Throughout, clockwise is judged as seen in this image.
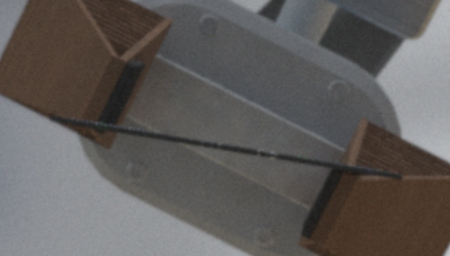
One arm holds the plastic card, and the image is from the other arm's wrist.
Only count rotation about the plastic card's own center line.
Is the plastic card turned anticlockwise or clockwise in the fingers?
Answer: Anticlockwise

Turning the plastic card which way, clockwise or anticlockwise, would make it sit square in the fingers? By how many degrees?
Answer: Clockwise, 17°
